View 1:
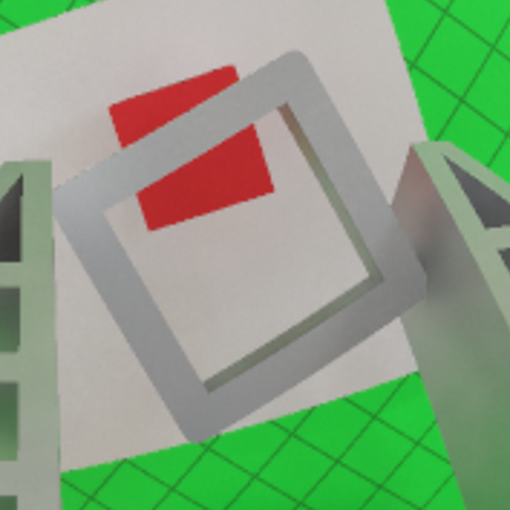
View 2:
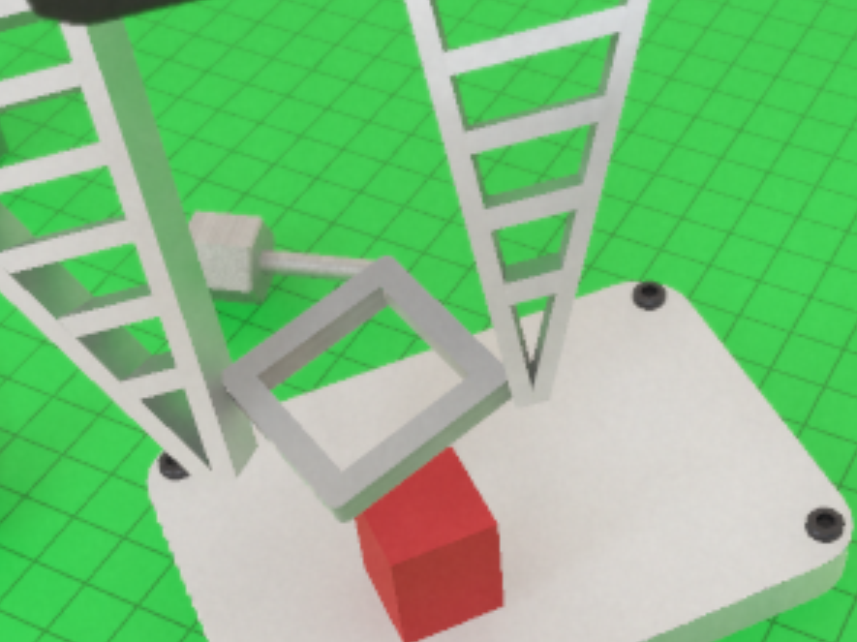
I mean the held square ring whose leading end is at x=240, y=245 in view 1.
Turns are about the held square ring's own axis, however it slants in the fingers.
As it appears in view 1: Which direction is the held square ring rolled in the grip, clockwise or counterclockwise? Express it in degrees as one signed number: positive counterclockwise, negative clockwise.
28.1
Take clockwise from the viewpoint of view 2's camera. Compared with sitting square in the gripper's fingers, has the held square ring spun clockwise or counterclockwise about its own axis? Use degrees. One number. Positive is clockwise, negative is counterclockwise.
-28.1
